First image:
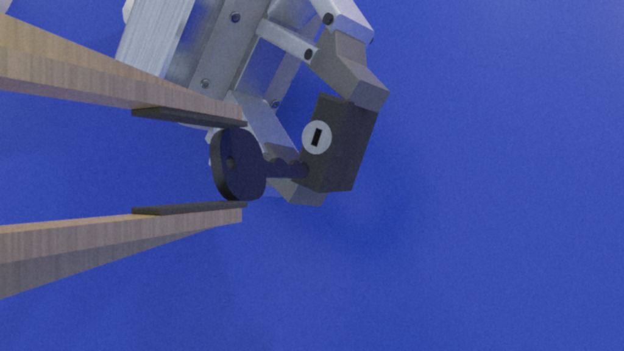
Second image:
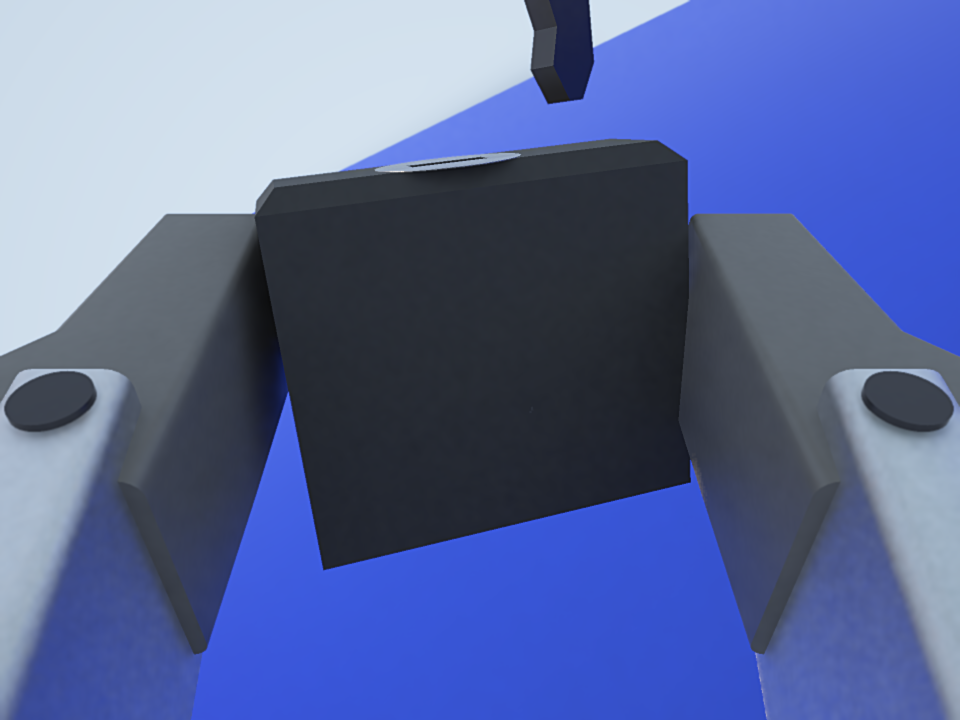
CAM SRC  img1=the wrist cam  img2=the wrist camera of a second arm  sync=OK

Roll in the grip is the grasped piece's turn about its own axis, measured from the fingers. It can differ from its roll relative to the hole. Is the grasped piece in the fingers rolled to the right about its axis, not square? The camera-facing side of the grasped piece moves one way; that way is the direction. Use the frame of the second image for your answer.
yes
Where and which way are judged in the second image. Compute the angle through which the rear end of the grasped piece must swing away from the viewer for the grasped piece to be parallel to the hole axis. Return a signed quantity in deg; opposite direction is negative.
-1
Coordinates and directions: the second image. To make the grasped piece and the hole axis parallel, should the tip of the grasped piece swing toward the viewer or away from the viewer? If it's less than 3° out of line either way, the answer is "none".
none
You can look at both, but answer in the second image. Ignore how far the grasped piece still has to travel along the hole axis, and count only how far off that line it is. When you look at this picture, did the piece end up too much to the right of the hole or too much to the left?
right
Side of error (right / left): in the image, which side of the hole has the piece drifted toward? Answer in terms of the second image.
Right
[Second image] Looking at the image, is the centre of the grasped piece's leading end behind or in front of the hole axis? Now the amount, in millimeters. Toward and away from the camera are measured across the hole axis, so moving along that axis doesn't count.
behind, 5.6 mm
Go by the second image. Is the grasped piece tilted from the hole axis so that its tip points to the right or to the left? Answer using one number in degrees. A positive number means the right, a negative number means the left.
2
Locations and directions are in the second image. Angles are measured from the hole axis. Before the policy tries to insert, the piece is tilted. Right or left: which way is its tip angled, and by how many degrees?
Right, 2 degrees
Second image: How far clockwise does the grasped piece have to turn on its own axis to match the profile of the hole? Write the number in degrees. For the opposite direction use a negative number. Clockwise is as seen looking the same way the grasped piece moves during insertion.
32
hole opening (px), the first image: (316, 137)
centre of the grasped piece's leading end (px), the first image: (306, 169)
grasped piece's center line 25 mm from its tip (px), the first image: (269, 167)
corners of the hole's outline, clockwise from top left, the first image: (316, 127), (322, 129), (316, 147), (310, 144)
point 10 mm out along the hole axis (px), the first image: (302, 135)
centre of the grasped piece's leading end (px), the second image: (565, 101)
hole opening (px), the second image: (447, 162)
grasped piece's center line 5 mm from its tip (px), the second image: (559, 41)
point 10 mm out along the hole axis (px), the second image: (433, 33)
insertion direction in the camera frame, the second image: [0.10, 0.94, 0.32]
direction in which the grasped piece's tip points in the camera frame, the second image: [0.13, 0.94, 0.30]
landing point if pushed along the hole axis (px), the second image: (567, 145)
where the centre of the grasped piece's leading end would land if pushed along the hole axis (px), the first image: (311, 169)
